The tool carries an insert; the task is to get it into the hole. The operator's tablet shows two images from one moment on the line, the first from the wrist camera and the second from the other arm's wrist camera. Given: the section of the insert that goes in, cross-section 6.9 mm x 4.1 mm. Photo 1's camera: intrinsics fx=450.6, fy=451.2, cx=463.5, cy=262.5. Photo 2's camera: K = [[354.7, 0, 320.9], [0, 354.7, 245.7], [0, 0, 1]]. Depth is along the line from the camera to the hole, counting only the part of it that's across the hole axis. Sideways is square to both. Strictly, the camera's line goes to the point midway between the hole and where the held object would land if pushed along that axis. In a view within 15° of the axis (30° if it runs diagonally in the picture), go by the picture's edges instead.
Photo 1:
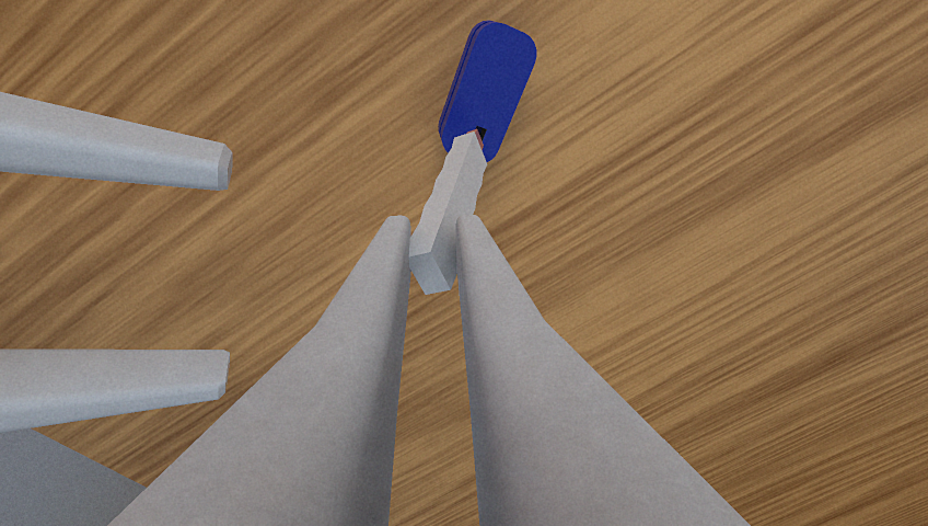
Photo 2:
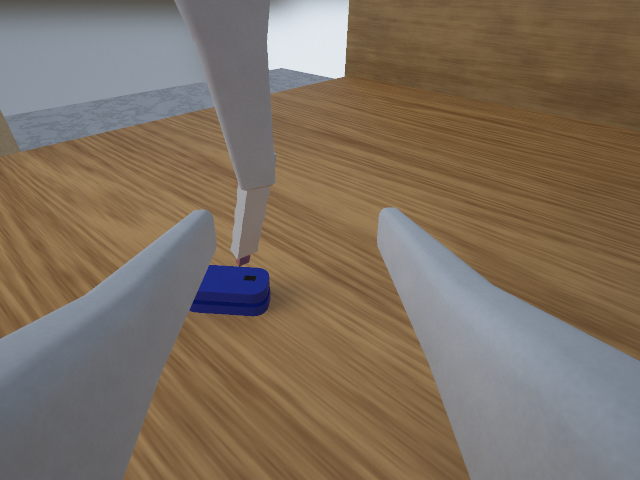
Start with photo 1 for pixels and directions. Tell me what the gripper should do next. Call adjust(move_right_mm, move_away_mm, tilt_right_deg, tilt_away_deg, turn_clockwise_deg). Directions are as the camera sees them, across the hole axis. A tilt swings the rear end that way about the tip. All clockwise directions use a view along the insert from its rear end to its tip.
adjust(1.5, 5.2, 19, 1, 43)
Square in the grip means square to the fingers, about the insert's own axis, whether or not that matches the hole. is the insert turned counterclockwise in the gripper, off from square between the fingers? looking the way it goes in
yes
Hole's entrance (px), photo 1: [478, 135]
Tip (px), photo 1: [475, 138]
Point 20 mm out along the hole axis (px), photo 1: [486, 149]
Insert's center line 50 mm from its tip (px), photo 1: [451, 207]
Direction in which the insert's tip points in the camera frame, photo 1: [0.16, -0.62, 0.76]
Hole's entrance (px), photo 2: [250, 278]
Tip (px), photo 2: [242, 262]
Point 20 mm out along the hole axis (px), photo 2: [247, 253]
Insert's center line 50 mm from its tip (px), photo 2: [251, 202]
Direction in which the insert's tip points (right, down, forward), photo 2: [-0.26, 0.62, 0.74]
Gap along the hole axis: 16.9 mm
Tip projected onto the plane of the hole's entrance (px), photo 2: [245, 283]
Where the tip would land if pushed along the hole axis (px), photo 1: [469, 127]
